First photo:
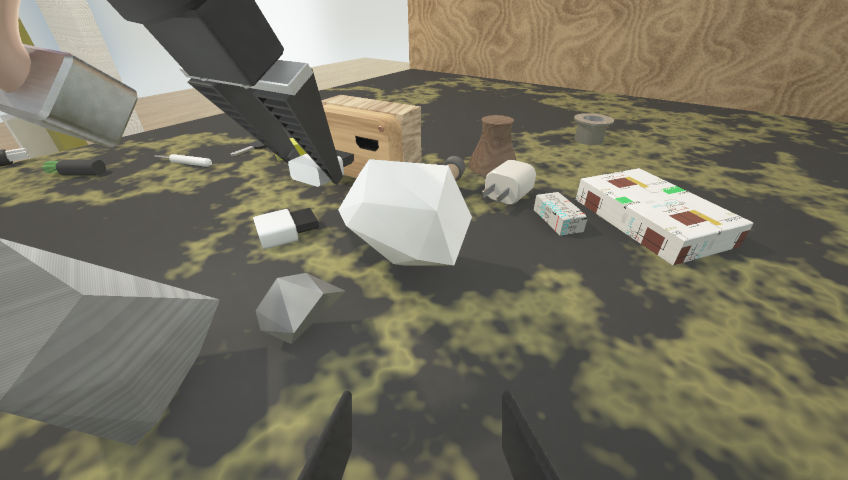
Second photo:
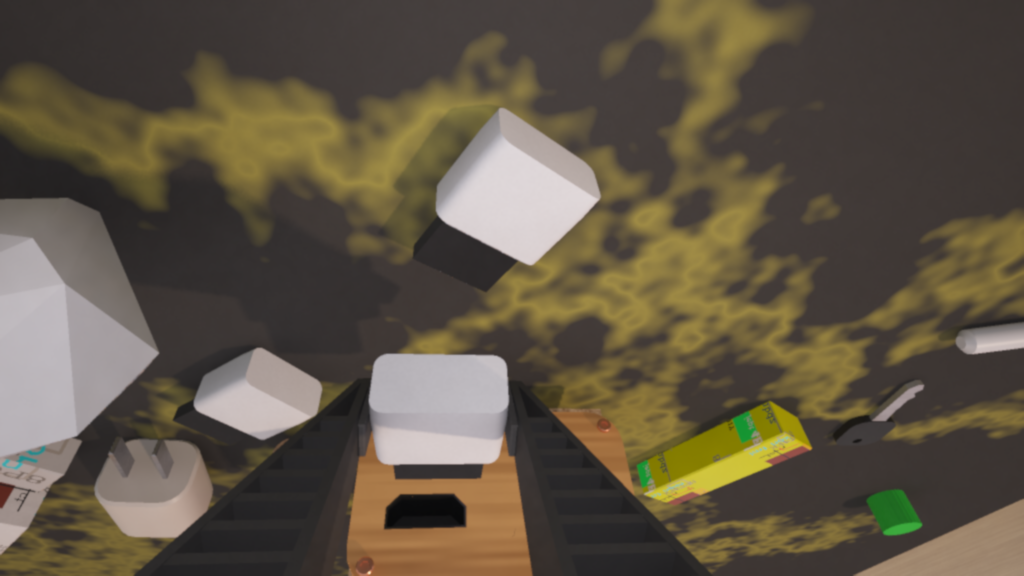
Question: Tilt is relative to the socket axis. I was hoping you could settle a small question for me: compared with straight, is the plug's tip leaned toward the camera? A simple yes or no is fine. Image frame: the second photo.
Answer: No
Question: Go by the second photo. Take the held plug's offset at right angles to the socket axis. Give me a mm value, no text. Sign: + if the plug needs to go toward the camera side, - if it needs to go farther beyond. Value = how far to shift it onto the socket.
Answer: 2.2
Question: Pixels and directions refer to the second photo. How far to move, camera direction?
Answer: 2.2 mm toward the camera.
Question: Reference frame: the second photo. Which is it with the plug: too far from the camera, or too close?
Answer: Too far from the camera, 2.2 mm.
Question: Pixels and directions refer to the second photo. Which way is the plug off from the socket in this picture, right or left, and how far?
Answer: Right, 3.1 mm
